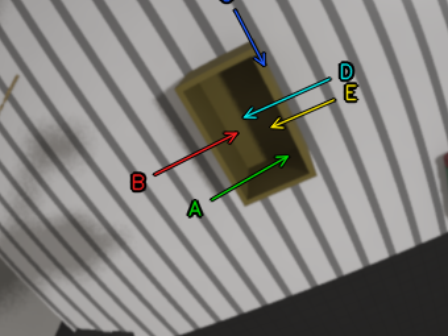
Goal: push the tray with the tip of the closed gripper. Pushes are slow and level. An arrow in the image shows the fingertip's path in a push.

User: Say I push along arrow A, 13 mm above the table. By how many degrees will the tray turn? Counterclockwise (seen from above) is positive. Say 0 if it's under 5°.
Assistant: 36
